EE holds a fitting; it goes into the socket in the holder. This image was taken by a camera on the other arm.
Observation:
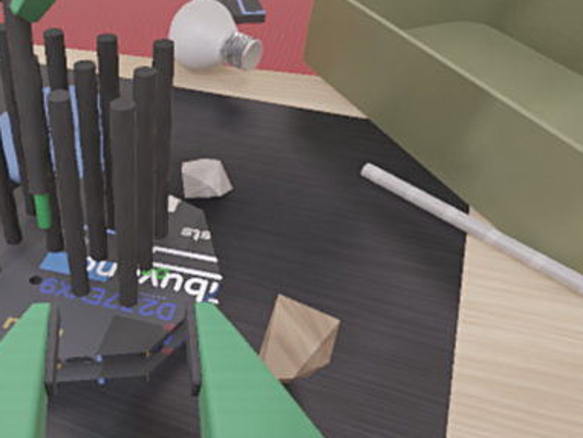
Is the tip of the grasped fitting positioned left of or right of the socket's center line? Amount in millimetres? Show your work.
Leading end at (45, 225), socket at (35, 280)
Gap along the axis ≈ 21.3 mm
Pushed straight in, it lands at (54, 282)
Its miss has a component of 18.4 px right
Scale that way ≈ 3.34 px/mm
Offset = 18.4 / 3.34 = 5.5 mm
=> Right, 5.5 mm
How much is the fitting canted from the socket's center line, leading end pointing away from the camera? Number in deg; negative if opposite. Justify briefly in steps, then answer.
Leading end at (45, 225)
30 mm back along its center line: (30, 112)
If it were straight, that would be at (28, 120)
The difference has a component of 9.0 px farther from the camera
At about 2.1 px/mm, that's 9.0 / 2.1 = 4.3 mm
Its tail end leans asin(4.3 / 30) = 8° that way, so its leading end points closer to the camera
=> -8
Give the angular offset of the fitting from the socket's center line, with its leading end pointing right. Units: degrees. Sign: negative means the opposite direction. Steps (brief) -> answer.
Leading end at (45, 225)
30 mm back along its center line: (30, 112)
If it were straight, that would be at (28, 120)
The difference has a component of 3.5 px right
At about 4.27 px/mm, that's 3.5 / 4.27 = 0.8 mm
Its tail end leans asin(0.8 / 30) = 2° that way, so its leading end points left
=> -2
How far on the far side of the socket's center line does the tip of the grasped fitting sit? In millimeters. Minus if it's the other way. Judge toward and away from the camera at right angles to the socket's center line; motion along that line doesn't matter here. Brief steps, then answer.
Leading end at (45, 225), socket at (35, 280)
Gap along the axis ≈ 21.3 mm
Pushed straight in, it lands at (54, 282)
Its miss has a component of 5.1 px closer to the camera
Scale that way ≈ 2.26 px/mm
Offset = 5.1 / 2.26 = 2.3 mm
=> -2.3
